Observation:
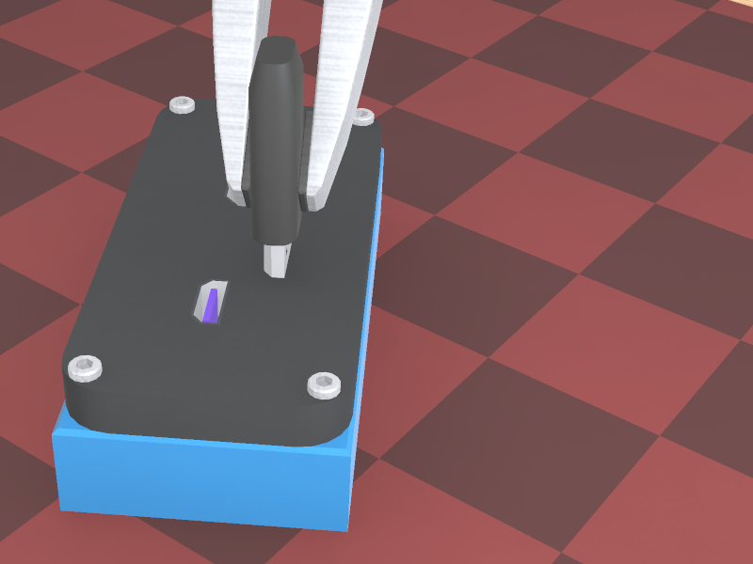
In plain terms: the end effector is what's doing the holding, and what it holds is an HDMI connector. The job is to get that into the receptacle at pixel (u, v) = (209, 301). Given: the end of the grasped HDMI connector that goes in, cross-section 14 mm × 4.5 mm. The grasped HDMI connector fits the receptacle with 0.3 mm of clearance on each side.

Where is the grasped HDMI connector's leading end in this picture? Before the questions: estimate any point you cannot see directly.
(277, 259)
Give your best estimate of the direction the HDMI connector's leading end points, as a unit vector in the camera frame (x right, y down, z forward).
[-0.03, 0.82, 0.58]
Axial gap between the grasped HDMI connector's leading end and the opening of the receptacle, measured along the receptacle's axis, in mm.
2.1 mm
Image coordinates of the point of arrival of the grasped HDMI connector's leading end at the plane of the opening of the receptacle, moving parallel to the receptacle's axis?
(277, 267)
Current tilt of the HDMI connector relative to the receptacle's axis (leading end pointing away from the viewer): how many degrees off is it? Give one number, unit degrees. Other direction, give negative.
0.3
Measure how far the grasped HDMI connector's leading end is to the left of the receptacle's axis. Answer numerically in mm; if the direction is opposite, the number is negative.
-14.2
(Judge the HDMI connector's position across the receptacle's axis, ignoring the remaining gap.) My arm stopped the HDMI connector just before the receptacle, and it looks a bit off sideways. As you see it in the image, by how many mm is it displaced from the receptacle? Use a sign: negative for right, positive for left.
-14.2 mm
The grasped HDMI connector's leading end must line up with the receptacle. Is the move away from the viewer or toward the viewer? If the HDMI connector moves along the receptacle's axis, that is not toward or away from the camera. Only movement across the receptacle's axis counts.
Toward
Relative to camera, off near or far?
Far
